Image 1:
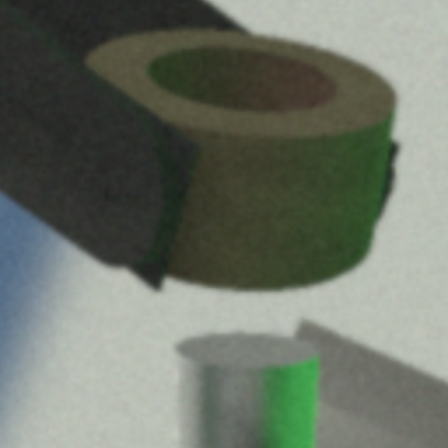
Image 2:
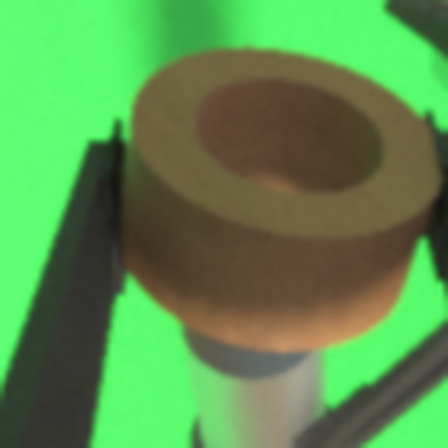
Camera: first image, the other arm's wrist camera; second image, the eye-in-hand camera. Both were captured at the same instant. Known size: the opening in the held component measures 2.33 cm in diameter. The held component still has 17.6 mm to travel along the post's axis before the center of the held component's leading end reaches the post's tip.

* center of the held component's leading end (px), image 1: (235, 223)
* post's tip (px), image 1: (247, 348)
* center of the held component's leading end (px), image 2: (266, 246)
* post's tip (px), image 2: (253, 314)
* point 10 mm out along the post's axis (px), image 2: (250, 276)
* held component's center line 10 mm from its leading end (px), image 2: (279, 186)
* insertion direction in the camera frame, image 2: [-0.04, 0.55, 0.83]
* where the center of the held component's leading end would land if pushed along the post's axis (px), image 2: (270, 314)
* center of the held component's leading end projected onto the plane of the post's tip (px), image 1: (235, 351)
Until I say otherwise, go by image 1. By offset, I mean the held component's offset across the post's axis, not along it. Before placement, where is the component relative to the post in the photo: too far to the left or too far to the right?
It's too far to the left.
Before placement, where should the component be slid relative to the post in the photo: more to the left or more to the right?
It should be slid more to the right.
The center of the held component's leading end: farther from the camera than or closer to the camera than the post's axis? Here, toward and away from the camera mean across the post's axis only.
closer
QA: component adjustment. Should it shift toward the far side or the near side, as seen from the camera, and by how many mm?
Far side, 1.7 mm
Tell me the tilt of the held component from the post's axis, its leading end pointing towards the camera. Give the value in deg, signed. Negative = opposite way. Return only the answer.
-18.1
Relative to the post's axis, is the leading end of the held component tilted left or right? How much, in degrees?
3.1° left
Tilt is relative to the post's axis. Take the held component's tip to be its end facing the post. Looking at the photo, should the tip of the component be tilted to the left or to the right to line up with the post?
To the right.
